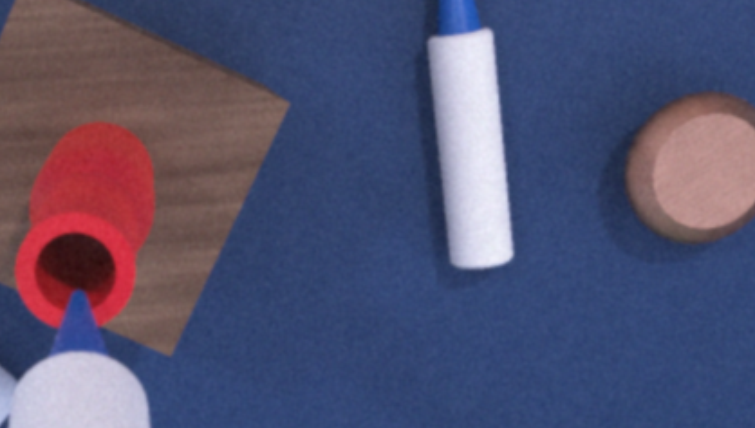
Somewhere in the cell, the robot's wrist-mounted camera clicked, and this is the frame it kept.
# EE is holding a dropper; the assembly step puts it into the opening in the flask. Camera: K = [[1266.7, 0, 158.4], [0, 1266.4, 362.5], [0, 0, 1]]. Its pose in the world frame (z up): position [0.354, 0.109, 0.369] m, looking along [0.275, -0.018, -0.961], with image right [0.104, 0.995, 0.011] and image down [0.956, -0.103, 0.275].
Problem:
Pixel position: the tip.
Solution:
(78, 297)
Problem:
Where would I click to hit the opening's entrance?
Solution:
(75, 272)
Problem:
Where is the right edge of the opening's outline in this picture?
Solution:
(116, 272)
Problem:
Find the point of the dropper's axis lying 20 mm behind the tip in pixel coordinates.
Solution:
(79, 359)
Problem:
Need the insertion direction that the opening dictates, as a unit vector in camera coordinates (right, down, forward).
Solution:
[-0.01, -0.28, 0.96]
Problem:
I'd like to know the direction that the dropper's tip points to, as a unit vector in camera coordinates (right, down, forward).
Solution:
[-0.06, -0.47, 0.88]
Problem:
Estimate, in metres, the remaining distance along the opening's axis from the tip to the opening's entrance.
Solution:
Hard to tell when looking along the axis: roughly 0.0000 to 0.0110 m. A side view would help.
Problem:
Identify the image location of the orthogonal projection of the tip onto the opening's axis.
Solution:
(74, 275)
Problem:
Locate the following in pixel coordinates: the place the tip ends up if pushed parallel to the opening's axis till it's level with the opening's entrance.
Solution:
(79, 294)
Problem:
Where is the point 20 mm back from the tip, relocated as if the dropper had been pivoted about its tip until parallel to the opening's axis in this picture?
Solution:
(71, 330)
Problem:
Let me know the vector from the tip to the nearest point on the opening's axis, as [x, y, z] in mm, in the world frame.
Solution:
[-3.4, -0.2, 0.0]
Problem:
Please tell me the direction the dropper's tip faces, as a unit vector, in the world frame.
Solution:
[-0.22, -0.02, -0.98]
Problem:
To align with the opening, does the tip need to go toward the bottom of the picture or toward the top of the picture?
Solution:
up
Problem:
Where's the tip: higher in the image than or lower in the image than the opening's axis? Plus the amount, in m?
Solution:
0.0034 m lower
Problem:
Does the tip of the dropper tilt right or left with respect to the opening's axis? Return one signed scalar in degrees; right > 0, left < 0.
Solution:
-3
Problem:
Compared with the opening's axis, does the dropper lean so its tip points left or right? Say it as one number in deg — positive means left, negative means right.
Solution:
3
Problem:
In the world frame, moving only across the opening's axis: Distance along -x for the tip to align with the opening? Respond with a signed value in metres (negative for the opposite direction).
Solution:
0.0034
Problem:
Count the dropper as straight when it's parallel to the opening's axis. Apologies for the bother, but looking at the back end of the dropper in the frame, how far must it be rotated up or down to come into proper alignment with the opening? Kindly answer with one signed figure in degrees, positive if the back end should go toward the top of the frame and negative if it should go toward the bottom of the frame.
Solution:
+12°
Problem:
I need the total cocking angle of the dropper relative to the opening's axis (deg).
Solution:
13
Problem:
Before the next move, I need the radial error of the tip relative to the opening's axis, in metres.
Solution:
0.0034
